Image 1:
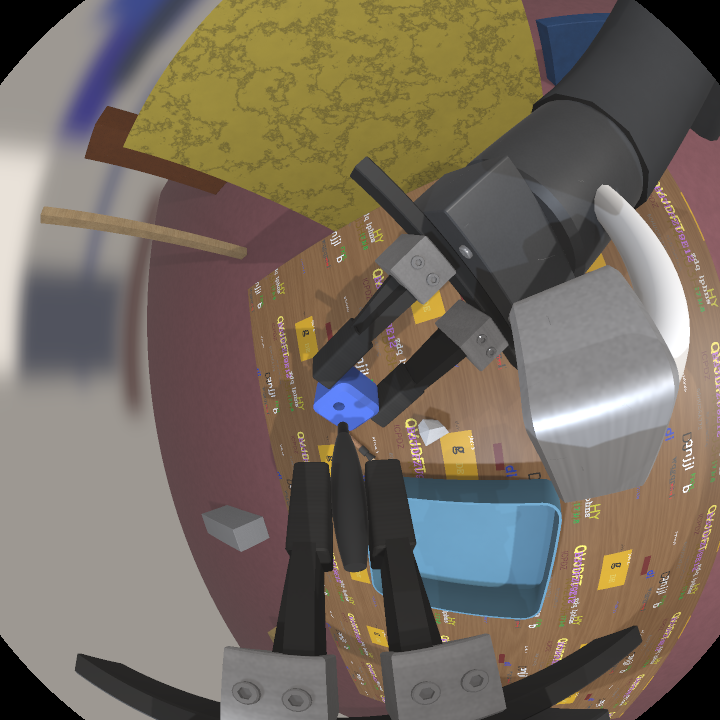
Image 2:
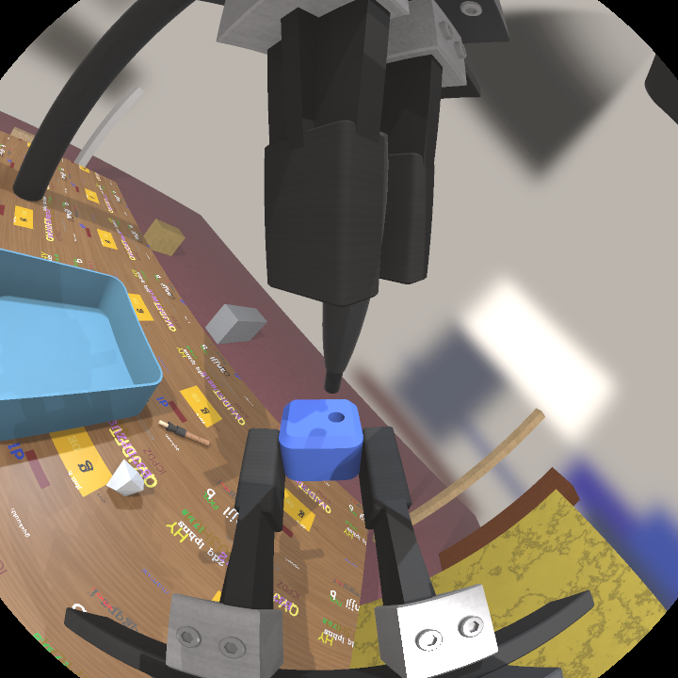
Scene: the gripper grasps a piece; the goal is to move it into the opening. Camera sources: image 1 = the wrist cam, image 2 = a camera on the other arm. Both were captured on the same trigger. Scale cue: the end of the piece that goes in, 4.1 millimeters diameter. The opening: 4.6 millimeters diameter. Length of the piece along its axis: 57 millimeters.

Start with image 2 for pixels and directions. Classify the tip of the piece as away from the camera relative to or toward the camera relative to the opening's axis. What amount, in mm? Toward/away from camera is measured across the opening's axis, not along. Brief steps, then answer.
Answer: Image 2: leading end at (331, 388), opening at (336, 417)
Image 1: leading end at (342, 425), opening at (338, 406)
Let g be the gap along the axis, d the offset away from image 2's camera, and s the offset to the right in image 2
s ≈ -1.3 mm
In image 2 it looks 7.3 mm out along the axis: 0.78 g + 0.63 d + 0.01 s = 7.3
In image 1 it looks 1.9 mm across the axis (right is positive): -0.68 d - 0.73 s = 1.9
Solving: g = 10.5 mm, d = -1.4 mm
Answer: Toward, 1.4 mm
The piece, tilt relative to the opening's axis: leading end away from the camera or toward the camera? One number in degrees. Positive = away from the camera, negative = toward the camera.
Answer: 12
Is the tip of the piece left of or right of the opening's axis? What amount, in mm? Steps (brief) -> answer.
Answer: Leading end at (331, 388), opening at (336, 417)
Gap along the axis ≈ 10.5 mm
Pushed straight in, it lands at (331, 420)
Its miss has a component of 4.6 px left
Scale that way ≈ 3.65 px/mm
Offset = 4.6 / 3.65 = 1.3 mm
Answer: Left, 1.3 mm
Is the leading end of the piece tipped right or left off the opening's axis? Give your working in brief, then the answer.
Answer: Leading end at (331, 388)
20 mm back along its center line: (342, 319)
If it were straight, that would be at (332, 311)
The difference has a component of 10.0 px right
At about 4.68 px/mm, that's 10.0 / 4.68 = 2.1 mm
Its back end leans asin(2.1 / 20) = 6° that way, so its leading end points left
Answer: Left
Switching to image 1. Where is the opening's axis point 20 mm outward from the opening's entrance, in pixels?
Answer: (336, 445)
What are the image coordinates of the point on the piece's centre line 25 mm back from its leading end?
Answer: (346, 472)
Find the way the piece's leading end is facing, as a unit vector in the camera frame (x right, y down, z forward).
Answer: [-0.09, -0.36, 0.93]
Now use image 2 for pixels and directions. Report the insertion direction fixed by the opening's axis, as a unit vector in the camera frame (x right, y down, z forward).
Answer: [-0.02, 0.92, 0.38]
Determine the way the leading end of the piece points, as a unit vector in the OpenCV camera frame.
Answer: [-0.13, 0.82, 0.56]
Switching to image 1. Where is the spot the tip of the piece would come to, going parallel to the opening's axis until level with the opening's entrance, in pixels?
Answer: (343, 406)
